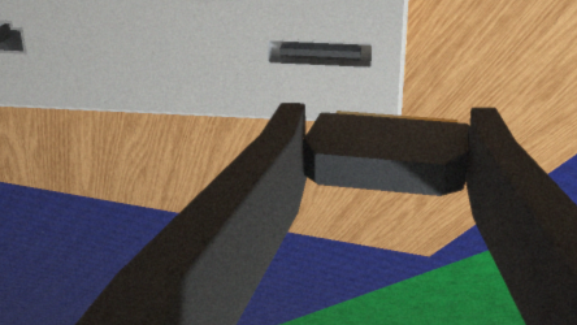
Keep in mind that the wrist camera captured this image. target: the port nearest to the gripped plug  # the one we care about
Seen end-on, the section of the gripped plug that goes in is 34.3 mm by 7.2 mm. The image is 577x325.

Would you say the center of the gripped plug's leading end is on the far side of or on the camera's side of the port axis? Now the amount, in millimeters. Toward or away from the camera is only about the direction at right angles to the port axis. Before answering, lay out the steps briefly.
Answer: Leading end at [396, 126], port at [319, 54]
Gap along the axis ≈ 47.1 mm
Pushed straight in, it lands at [396, 72]
Its miss has a component of 6.7 px away from the camera
Scale that way ≈ 2.83 px/mm
Offset = 6.7 / 2.83 = 2.4 mm
Final answer: 2.4 mm to the far side
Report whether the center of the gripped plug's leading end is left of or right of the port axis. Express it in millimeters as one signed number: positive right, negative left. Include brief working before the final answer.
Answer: Leading end at [396, 126], port at [319, 54]
Gap along the axis ≈ 47.1 mm
Pushed straight in, it lands at [396, 72]
Its miss has a component of 78.0 px right
Scale that way ≈ 2.95 px/mm
Offset = 78.0 / 2.95 = 26.4 mm
Final answer: +26.4
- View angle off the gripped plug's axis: 24°
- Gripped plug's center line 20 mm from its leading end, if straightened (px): [396, 157]
